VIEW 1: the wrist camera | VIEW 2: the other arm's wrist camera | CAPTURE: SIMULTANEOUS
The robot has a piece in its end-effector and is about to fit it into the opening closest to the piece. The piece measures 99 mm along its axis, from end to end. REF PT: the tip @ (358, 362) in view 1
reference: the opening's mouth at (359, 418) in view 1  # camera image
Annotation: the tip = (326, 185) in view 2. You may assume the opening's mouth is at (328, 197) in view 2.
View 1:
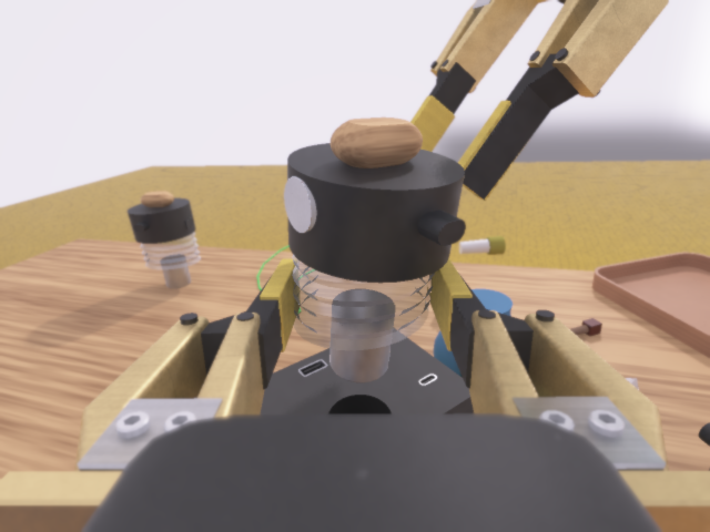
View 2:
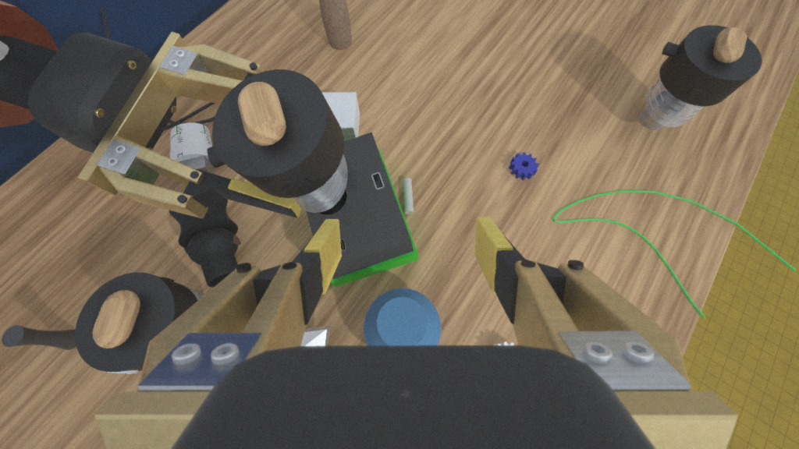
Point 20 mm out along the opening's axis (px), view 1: (359, 383)
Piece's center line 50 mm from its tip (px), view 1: (367, 258)
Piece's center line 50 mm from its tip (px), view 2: (298, 154)
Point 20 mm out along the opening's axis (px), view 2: (321, 186)
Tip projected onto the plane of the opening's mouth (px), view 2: (336, 199)
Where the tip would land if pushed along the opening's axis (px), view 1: (359, 407)

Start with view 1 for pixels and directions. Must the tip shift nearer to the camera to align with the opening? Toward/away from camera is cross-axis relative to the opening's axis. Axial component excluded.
Yes

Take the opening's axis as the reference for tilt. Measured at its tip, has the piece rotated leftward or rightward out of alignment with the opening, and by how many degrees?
Leftward, 5°

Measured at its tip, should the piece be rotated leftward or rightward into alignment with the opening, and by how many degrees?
Rightward, 5°

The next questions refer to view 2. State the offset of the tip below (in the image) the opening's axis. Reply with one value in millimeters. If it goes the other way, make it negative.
+2

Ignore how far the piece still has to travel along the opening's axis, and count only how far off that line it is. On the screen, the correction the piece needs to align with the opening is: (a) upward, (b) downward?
(a) upward
